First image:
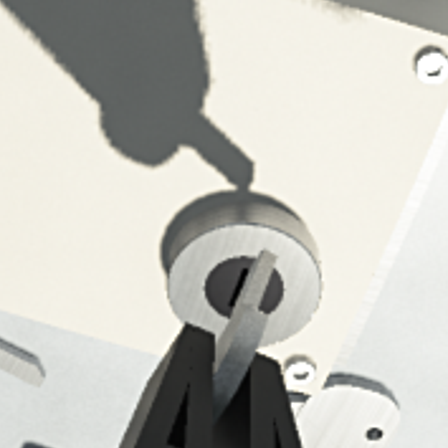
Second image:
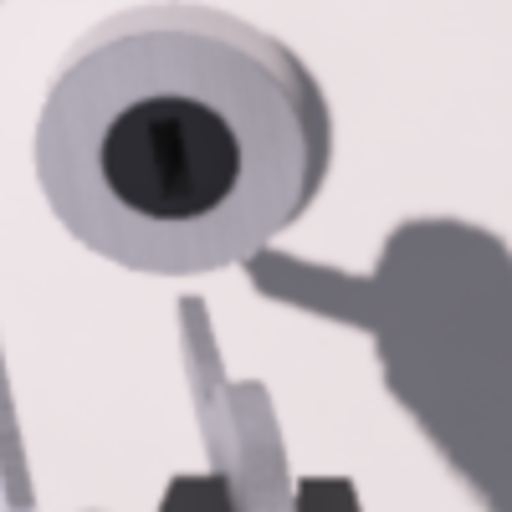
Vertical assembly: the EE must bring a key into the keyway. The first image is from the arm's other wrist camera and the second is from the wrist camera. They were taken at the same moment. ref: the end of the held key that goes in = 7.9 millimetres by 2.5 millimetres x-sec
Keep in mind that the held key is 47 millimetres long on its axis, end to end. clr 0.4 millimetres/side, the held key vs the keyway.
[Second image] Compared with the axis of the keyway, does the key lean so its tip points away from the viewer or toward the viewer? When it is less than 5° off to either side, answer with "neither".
neither
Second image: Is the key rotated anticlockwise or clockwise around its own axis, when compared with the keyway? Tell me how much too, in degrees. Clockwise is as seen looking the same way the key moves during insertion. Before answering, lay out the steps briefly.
Across its tip, its midline runs from (177, 306) to (202, 304)
Matched to the keyway, that would run from (177, 308) to (202, 302)
So it's rolled about 10° clockwise
So: 10° clockwise
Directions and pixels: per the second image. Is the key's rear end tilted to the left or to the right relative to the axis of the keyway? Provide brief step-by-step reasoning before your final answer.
Tip at (189, 305)
30 mm back along its center line: (239, 491)
If it were straight, that would be at (166, 505)
The difference has a component of 71.1 px to the right
At about 12.06 px/mm, that's 71.1 / 12.06 = 5.9 mm
Its rear end leans asin(5.9 / 30) = 11° that way, so its tip points to the left
So: Right
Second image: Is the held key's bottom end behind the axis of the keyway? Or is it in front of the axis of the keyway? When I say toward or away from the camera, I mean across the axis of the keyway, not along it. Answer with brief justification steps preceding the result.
The second image: tip at (189, 305), keyway at (170, 158)
The first image: tip at (263, 261), keyway at (244, 289)
Let g be the gap along the axis, d the offset away from the second image's camera, and s the offset to the right in the second image
s ≈ 3.7 mm
In the second image it looks 13.5 mm out along the axis: 0.48 g + 0.88 d - 0.02 s = 13.5
In the first image it looks -4.7 mm out along the axis: 0.56 g - 0.69 d - 0.46 s = -4.7
Solving: g = 8.2 mm, d = 11.0 mm
So: Behind
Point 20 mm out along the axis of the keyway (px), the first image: (243, 358)
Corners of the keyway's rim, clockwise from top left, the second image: (146, 121), (179, 117), (194, 194), (161, 199)
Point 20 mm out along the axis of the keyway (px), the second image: (154, 266)
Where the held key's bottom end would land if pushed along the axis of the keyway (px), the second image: (195, 260)
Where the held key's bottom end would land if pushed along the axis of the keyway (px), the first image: (262, 235)
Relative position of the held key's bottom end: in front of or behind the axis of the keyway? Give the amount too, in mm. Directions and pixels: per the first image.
11.2 mm in front
